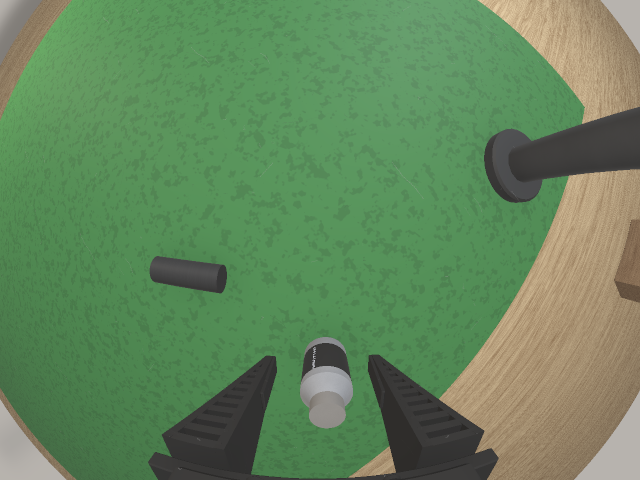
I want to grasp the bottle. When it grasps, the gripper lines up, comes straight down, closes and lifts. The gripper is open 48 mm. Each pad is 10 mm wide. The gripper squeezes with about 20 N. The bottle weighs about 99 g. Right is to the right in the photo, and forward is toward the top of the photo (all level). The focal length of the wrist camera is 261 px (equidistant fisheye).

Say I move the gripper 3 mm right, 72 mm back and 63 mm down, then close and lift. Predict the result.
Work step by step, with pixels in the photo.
Open fingertips: [296, 397] and [353, 396]
Their height above the table: 76 mm
Way in: clear.
The fingers overlap it by 26 mm from their tips.
Width at the pads: 38 mm
Once gripped, the pads press on it about 35° from head-on.
Weight: about 99 g
Center of mass: [326, 376], 1 mm horizontally from the middle of where it's gripped
The pads can hold that.
Answer: It's held firmly, and lifts cleanly.
